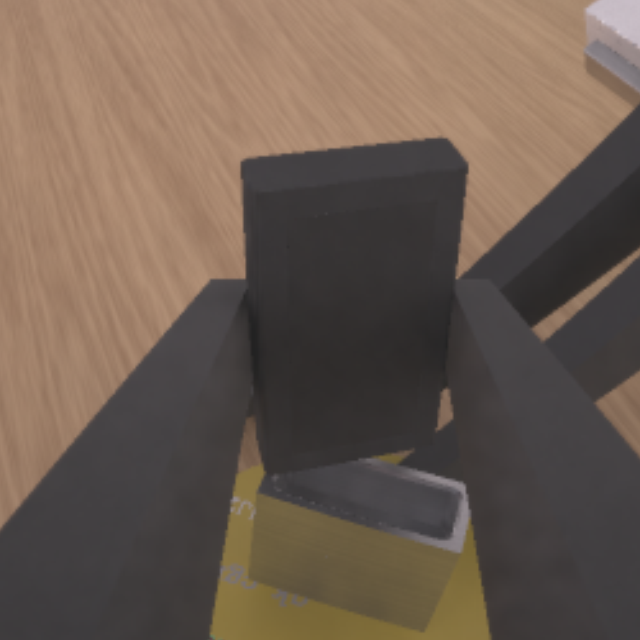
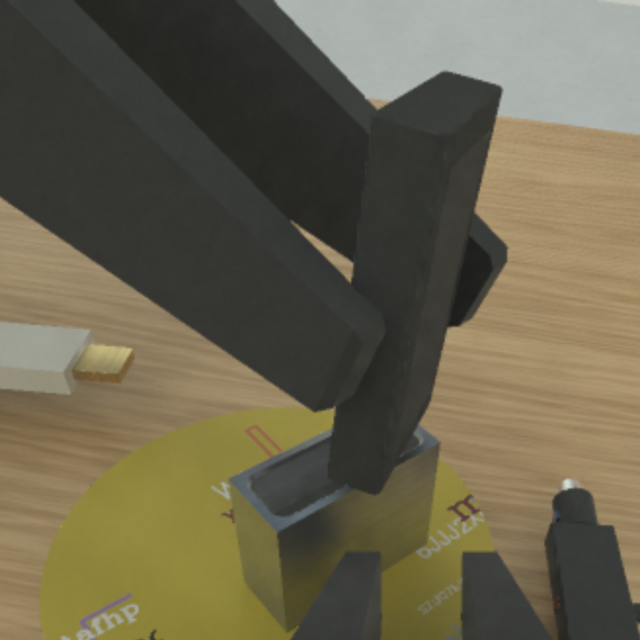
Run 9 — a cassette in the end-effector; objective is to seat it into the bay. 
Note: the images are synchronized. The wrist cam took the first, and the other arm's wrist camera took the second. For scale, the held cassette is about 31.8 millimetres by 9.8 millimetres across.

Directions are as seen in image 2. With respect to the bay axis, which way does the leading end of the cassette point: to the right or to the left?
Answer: left

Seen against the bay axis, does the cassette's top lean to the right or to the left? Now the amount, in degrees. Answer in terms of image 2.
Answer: right, 6°

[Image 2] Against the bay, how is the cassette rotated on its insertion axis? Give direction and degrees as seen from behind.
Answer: Anticlockwise 31°

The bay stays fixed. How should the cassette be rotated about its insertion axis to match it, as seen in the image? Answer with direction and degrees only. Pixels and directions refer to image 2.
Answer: clockwise 31 degrees

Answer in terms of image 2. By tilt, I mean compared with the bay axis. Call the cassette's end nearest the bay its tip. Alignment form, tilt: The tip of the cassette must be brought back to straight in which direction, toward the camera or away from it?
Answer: The tip must be brought back 4° away from the camera.

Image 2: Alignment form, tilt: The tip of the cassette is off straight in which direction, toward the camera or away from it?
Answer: The tip is off straight by 4° toward the camera.

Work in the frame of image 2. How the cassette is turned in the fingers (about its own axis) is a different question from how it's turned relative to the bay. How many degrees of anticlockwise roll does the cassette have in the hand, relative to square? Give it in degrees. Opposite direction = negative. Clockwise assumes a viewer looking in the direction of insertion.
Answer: 15

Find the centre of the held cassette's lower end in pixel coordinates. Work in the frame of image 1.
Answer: (346, 442)

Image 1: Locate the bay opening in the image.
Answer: (369, 491)

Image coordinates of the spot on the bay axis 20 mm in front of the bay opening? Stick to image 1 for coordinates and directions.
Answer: (387, 421)

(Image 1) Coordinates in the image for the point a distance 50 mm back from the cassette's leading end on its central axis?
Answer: (353, 210)

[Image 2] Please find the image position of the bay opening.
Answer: (338, 459)

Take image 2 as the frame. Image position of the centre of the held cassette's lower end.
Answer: (382, 436)

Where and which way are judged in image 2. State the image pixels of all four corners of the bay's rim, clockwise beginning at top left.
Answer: (245, 480), (387, 410), (424, 440), (280, 518)

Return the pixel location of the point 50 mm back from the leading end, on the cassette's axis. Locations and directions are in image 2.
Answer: (433, 161)

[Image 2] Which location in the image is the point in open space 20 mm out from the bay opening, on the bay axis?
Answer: (338, 375)

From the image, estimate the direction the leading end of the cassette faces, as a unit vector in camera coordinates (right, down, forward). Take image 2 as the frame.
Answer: [-0.18, 0.74, 0.64]

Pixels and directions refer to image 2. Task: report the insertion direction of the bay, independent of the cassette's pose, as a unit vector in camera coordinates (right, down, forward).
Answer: [-0.08, 0.71, 0.70]

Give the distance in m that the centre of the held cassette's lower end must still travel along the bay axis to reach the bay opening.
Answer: 0.0059 m

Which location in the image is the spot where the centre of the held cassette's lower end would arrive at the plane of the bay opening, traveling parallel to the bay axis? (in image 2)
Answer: (381, 459)

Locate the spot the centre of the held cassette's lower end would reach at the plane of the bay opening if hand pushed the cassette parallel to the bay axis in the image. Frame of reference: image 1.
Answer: (342, 462)
